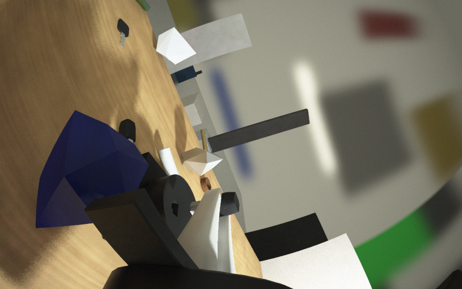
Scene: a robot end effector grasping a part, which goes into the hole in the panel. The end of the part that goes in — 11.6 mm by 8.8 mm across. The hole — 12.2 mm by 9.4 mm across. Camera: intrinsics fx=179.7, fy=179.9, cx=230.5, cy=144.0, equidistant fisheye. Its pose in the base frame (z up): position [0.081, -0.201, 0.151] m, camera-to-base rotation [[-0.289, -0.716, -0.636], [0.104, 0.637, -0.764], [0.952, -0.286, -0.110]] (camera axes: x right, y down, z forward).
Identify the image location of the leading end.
[193, 209]
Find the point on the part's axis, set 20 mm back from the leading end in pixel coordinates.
[218, 205]
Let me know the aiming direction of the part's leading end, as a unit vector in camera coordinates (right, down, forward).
[-0.95, 0.26, 0.16]
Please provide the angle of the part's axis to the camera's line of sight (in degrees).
64
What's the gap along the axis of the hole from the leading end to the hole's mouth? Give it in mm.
13.2 mm
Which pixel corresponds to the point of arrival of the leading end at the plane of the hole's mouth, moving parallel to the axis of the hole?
[178, 212]
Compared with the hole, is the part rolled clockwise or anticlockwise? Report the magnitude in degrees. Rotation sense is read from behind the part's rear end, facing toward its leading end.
Hard to tell from this view: somewhere between 34° clockwise and 3° clockwise. A closer look or another angle would help.
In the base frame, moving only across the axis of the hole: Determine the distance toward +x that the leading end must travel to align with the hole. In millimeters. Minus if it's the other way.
4.6
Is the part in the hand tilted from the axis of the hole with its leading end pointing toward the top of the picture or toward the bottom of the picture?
up
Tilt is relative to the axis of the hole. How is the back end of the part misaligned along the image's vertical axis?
Tilted down
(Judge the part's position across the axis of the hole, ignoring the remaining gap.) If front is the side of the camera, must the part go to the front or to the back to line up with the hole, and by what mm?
To the front, 3.1 mm.
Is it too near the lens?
No
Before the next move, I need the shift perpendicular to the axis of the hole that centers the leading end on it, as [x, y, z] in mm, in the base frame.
[4.6, -1.3, 0.0]
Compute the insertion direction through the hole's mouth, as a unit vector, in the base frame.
[0.00, 0.00, -1.00]
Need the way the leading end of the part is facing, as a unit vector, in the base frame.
[-0.01, -0.06, -1.00]
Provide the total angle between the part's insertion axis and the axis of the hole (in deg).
3
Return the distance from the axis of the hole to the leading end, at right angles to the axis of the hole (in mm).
4.8
